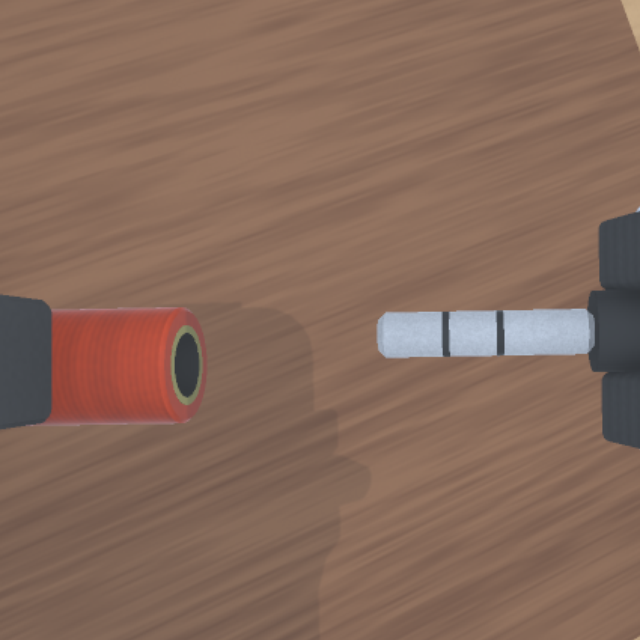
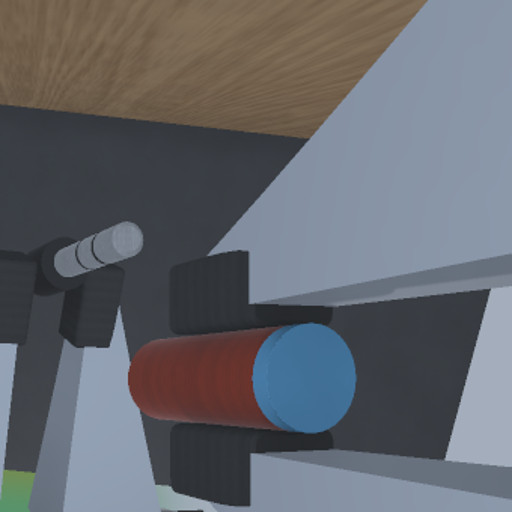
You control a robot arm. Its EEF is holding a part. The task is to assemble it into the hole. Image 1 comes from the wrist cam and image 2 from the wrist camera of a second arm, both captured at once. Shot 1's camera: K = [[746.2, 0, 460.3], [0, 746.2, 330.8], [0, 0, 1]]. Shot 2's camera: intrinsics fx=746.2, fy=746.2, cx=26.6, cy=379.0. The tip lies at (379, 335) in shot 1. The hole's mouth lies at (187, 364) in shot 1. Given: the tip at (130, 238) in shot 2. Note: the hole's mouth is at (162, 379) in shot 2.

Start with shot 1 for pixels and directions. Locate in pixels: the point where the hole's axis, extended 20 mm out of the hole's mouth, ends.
(372, 361)
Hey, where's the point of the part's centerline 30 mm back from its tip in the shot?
(592, 331)
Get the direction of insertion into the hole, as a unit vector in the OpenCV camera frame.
[-1.00, 0.02, 0.02]
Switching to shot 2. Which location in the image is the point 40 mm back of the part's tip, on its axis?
(49, 269)
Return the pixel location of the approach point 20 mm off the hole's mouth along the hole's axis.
(106, 379)
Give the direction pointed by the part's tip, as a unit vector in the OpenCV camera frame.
[0.34, 0.00, -0.94]
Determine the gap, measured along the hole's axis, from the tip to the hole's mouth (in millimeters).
17.4 mm
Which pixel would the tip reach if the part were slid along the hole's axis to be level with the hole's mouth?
(181, 218)
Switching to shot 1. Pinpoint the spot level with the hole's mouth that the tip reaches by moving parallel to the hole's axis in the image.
(257, 337)
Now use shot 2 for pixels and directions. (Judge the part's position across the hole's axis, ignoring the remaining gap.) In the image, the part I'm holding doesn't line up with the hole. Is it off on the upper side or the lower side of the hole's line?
upper
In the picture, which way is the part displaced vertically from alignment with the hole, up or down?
Up
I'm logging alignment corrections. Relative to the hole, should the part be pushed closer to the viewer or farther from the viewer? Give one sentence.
It should be pushed closer to the viewer.
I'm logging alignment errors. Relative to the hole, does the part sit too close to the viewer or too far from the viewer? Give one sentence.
It sits too far from the viewer.
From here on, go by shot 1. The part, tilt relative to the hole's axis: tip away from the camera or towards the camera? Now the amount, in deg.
0°
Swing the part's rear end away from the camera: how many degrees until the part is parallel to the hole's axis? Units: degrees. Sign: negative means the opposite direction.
0
